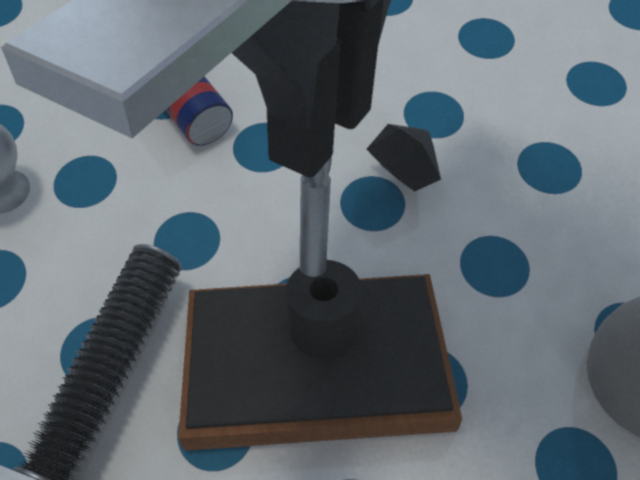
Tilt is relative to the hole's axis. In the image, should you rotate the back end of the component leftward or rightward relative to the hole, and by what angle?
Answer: Leftward, 3.1°
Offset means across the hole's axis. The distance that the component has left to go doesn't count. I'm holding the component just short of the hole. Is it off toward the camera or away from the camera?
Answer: It's off away from the camera.
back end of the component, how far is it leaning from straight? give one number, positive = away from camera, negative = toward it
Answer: +7.3°
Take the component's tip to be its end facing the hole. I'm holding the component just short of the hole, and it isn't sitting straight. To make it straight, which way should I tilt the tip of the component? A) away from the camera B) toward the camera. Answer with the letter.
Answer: A
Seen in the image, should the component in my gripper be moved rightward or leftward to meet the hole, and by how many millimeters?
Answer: Rightward, 2.7 mm
